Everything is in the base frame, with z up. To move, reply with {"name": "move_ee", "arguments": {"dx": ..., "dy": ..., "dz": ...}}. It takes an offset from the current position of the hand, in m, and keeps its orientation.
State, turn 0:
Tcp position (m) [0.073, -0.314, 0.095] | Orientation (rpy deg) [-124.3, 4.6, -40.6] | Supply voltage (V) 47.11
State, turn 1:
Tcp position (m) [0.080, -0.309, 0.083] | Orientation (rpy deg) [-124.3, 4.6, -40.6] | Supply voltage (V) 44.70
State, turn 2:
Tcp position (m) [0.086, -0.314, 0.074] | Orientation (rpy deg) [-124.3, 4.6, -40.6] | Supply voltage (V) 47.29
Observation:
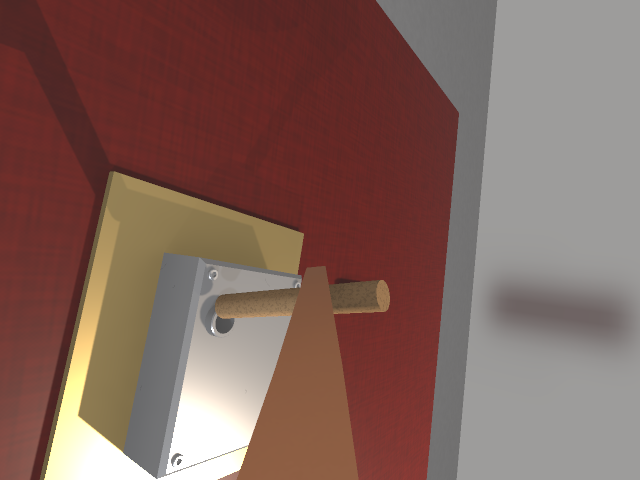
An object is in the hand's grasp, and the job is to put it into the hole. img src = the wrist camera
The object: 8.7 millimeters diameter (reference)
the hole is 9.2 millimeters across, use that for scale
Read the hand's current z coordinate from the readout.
0.074 m
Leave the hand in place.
{"name": "move_ee", "arguments": {"dx": 0.000, "dy": 0.000, "dz": 0.000}}
